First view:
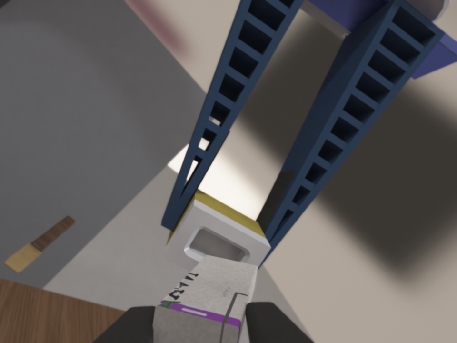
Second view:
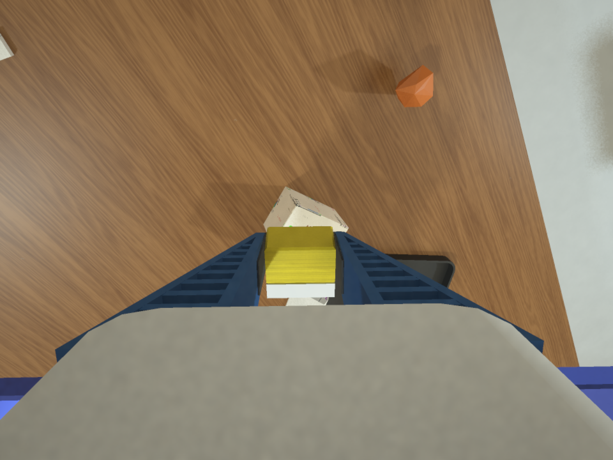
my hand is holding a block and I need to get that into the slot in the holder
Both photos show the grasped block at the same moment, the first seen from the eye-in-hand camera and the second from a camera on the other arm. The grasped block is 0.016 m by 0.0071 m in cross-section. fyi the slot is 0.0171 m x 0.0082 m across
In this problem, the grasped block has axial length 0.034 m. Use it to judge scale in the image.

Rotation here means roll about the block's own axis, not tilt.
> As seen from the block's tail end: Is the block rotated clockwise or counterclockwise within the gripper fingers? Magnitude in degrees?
9.6° clockwise

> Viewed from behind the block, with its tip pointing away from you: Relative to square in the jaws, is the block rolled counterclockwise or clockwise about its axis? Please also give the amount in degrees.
9.6° clockwise

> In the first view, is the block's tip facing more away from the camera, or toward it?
Away
